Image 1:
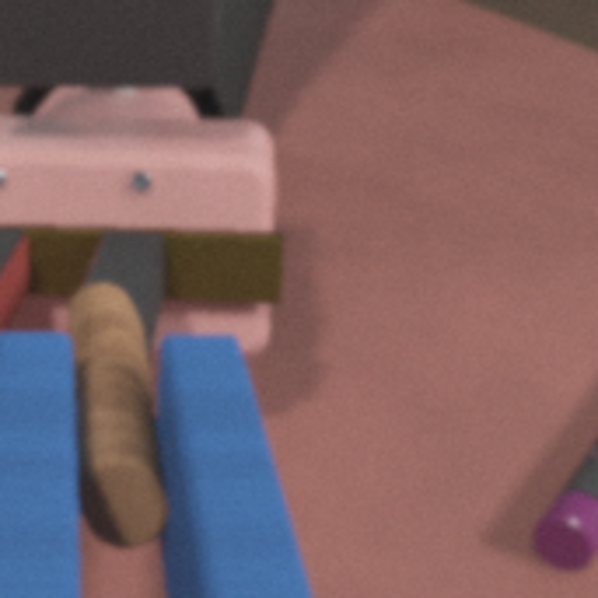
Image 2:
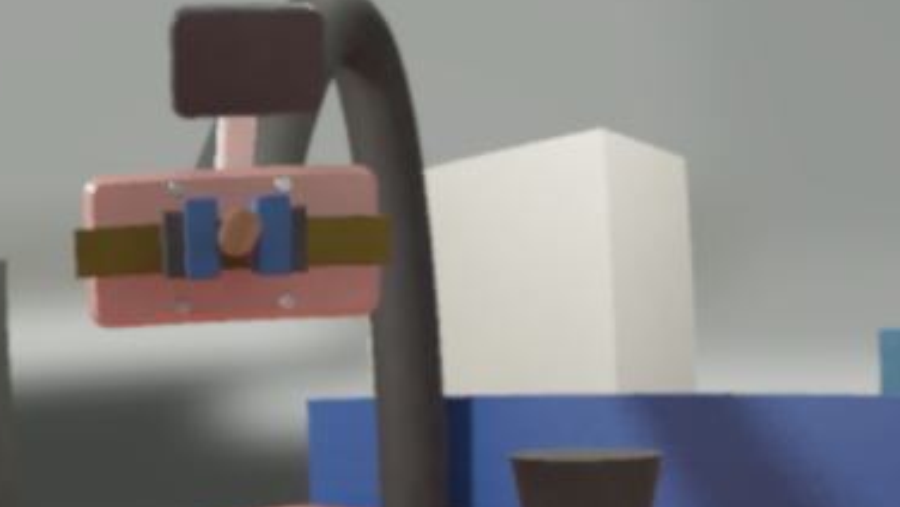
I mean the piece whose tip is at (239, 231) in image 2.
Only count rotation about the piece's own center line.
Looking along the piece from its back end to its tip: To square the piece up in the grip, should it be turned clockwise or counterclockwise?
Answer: clockwise
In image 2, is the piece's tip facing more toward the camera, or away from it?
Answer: toward
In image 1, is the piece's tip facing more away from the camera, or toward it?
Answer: away
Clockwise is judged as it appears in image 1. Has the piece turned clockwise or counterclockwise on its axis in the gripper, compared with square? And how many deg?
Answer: counterclockwise, 25°
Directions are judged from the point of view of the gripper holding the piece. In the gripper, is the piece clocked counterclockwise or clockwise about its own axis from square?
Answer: counterclockwise
